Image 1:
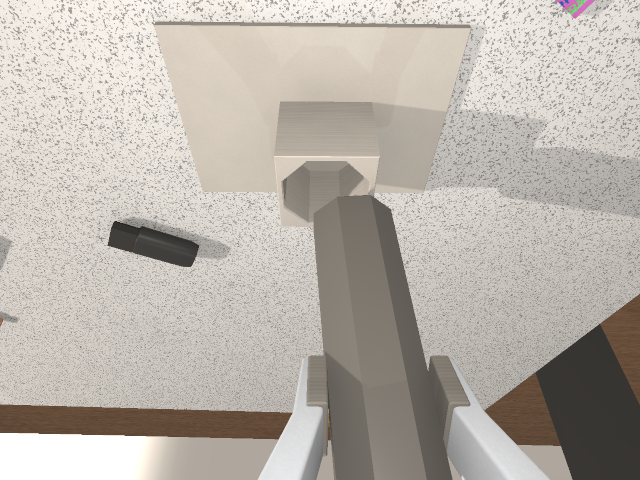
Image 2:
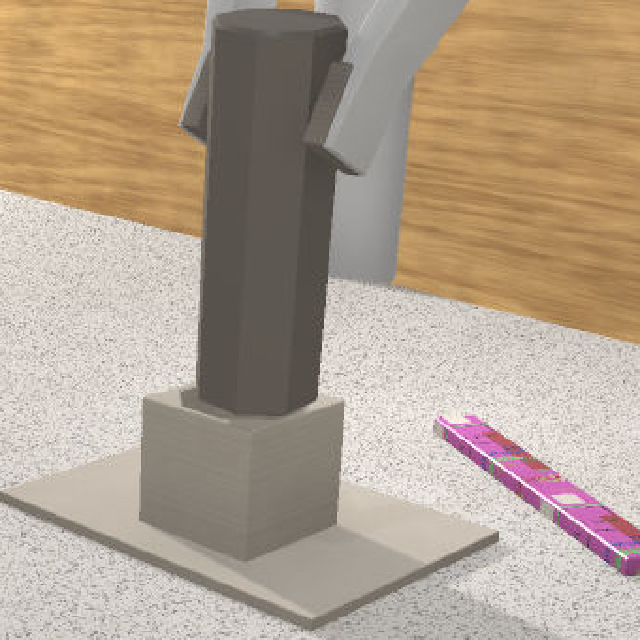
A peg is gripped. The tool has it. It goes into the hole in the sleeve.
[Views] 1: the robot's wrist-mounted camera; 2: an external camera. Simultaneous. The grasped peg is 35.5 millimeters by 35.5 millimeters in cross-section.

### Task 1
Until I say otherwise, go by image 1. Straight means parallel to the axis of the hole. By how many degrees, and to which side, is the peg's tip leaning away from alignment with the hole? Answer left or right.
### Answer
4 degrees, left
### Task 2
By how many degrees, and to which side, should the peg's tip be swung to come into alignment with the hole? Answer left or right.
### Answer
4 degrees, right
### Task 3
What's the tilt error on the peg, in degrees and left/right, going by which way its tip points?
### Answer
4° left
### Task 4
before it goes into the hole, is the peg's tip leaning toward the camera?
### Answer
yes
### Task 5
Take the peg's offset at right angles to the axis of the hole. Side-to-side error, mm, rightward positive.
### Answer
11.2 mm
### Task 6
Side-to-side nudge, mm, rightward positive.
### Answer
-11.2 mm
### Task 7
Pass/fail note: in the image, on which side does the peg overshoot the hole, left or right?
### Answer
Right
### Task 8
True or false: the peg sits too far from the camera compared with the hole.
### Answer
True
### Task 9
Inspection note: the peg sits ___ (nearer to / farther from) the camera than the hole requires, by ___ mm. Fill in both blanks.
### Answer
Farther from, 10.0 mm
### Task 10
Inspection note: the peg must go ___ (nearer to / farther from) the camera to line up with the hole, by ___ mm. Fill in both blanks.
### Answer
Nearer to, 10.0 mm
